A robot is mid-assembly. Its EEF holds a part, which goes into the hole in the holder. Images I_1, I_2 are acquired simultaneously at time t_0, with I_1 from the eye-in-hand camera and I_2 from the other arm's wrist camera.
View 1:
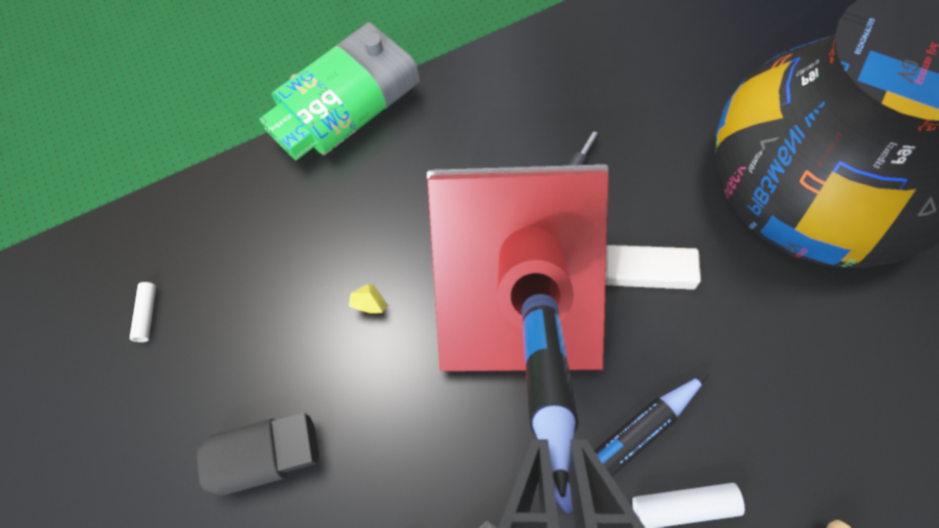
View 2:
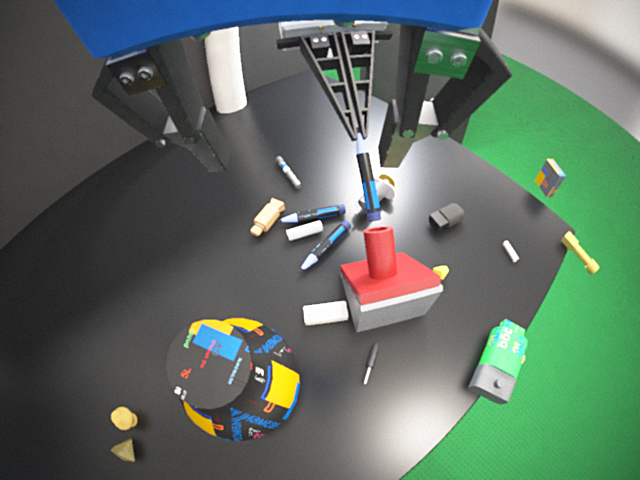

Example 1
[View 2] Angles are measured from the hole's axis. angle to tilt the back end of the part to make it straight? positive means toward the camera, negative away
+5°

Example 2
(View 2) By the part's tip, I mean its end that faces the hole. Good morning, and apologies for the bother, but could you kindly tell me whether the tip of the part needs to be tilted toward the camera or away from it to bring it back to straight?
Away

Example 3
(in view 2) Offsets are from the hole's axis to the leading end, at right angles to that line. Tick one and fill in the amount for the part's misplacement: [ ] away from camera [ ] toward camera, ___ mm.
Away from camera, 1.5 mm

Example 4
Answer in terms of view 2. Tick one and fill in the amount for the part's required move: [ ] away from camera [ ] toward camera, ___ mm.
Toward camera, 1.5 mm

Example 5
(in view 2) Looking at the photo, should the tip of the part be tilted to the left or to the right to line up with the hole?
To the left.

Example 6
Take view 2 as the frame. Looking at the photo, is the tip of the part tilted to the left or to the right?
To the right.

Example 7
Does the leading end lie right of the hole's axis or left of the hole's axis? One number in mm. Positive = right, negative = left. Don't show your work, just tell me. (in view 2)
-1.9
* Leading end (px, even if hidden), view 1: (540, 309)
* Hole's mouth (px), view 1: (535, 296)
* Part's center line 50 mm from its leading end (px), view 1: (549, 390)
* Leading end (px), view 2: (374, 220)
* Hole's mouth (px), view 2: (377, 229)
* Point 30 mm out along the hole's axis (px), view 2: (373, 198)
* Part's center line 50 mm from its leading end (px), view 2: (365, 169)
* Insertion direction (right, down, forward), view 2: [0.16, 0.97, 0.20]
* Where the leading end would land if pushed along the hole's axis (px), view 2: (375, 229)
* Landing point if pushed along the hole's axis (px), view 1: (539, 300)

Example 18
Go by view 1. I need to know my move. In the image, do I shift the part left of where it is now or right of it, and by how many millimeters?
Left of it, 1.1 mm

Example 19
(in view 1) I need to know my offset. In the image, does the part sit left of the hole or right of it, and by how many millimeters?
Right of it, 1.1 mm

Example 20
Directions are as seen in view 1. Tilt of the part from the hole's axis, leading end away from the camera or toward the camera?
Toward
